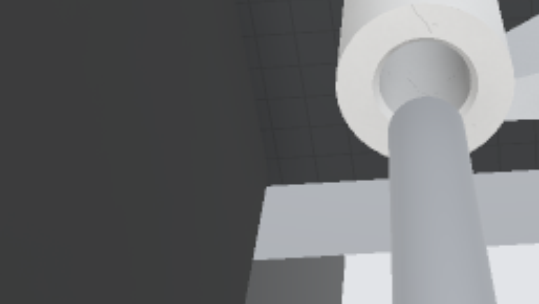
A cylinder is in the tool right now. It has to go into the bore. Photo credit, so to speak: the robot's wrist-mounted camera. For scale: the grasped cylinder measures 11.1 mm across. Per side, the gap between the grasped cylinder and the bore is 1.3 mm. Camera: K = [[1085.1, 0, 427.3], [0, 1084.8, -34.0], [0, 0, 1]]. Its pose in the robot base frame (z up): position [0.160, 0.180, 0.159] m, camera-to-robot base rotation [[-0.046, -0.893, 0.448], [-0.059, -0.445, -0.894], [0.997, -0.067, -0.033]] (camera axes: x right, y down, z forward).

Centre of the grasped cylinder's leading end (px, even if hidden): (426, 129)
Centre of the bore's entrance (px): (425, 85)
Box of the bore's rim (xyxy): [379, 43, 471, 126]
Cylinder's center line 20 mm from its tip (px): (433, 197)
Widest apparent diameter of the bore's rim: 93 px
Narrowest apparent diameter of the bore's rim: 82 px
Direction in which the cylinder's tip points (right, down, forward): [-0.05, -0.29, 0.96]
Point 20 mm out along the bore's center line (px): (429, 156)
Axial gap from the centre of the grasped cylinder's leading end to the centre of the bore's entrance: 4.2 mm
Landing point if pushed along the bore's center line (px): (425, 115)
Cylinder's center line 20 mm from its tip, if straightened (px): (430, 207)

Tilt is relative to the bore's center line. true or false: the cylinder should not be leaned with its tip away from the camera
true

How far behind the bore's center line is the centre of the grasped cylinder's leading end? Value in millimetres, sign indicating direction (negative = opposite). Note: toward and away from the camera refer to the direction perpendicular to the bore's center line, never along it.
4.9

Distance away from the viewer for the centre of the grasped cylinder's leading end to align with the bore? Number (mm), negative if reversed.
-4.9

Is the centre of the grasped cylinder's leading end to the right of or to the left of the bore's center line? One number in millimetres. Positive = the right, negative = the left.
-0.3

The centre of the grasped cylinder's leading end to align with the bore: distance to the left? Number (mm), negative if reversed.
-0.3

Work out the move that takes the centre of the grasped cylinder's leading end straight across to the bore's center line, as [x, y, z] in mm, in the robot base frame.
[3.3, 3.6, 0.4]

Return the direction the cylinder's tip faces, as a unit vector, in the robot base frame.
[0.69, -0.72, -0.06]

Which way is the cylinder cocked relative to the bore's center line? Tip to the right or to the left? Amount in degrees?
1° left

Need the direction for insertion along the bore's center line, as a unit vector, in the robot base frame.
[0.74, -0.67, -0.04]
